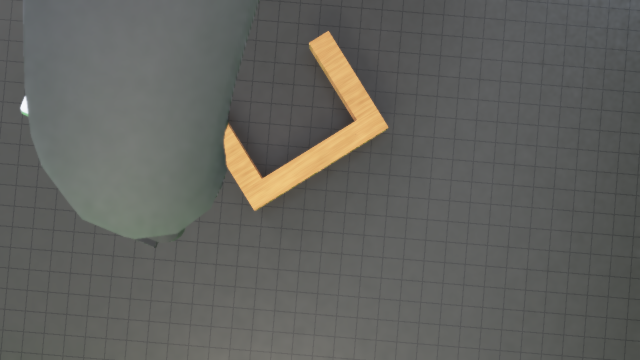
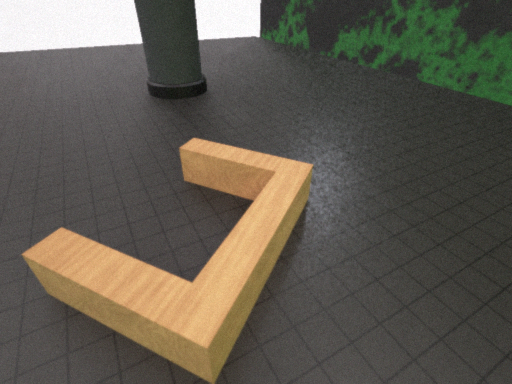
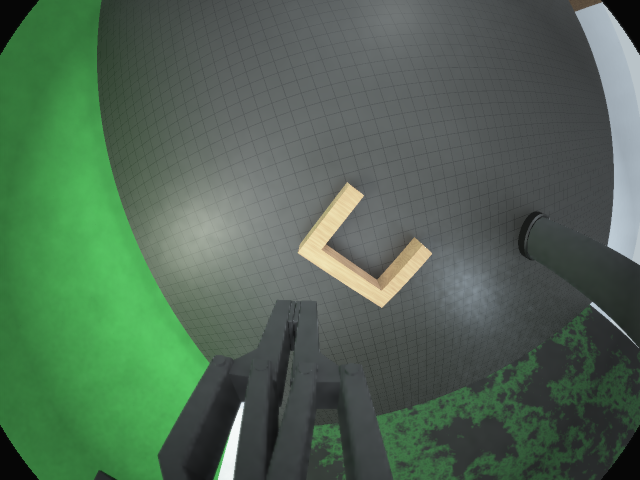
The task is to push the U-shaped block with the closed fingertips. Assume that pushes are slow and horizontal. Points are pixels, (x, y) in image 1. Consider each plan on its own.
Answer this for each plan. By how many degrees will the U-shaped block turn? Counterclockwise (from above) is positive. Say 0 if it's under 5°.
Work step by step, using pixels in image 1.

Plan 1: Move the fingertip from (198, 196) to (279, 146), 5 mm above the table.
Center of mass: (299, 134)
Looking along the push, its line passes 1 mm left of the center of mass.
That leaves almost no lever to turn it.
Answer: 0

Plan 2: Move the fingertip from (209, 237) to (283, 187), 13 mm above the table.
Center of mass: (299, 134)
Looking along the push, its line passes 32 mm right of the center of mass.
Pushing on the right turns it counterclockwise.
Answer: 12

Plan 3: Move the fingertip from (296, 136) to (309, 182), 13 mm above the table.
Center of mass: (299, 134)
Looking along the push, its line passes 4 mm right of the center of mass.
That leaves almost no lever to turn it.
Answer: 0
